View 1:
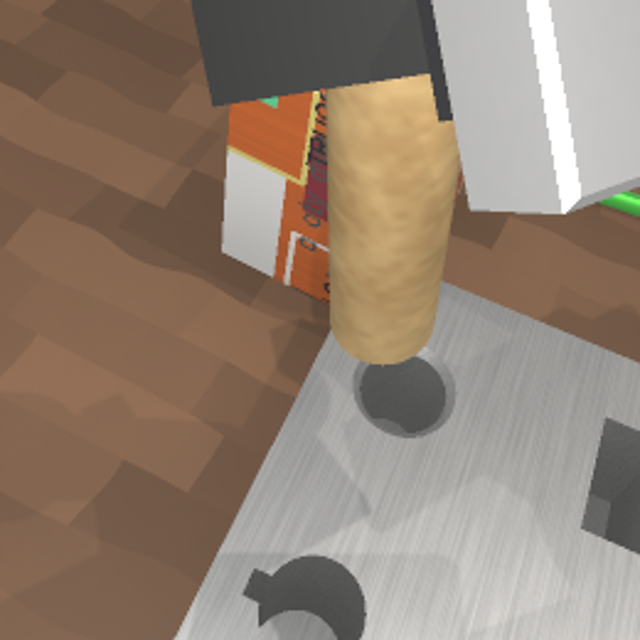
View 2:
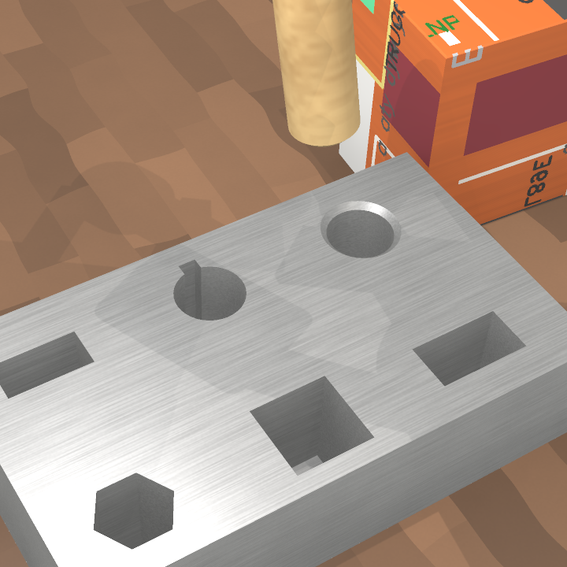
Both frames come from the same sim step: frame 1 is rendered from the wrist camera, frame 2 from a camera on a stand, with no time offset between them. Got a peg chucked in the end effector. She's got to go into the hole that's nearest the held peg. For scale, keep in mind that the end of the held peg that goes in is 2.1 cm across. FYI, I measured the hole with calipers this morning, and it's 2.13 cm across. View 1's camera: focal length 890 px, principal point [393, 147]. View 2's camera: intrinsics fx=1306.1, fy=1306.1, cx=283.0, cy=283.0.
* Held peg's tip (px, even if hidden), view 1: [381, 321]
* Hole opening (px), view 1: [404, 387]
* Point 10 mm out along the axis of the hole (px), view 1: [412, 367]
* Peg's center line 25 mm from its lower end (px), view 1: [386, 253]
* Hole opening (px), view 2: [360, 229]
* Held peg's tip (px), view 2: [324, 128]
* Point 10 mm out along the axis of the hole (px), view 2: [363, 205]
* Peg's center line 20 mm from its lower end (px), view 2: [319, 72]
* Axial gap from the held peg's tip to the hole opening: 3.90 cm
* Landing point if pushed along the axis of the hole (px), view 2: [317, 223]
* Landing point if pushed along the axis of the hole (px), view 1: [354, 409]

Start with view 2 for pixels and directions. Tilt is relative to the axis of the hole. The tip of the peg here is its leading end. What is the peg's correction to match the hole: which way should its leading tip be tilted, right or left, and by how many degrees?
Left, 7.9 degrees

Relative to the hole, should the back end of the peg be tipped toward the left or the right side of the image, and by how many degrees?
Toward the right side, 7.9 degrees

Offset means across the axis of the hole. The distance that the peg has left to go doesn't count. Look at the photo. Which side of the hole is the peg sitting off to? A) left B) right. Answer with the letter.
A

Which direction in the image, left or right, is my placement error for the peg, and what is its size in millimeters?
Left, 13.7 mm

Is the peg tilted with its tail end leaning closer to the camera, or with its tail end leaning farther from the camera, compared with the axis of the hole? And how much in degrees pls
1.2 deg farther
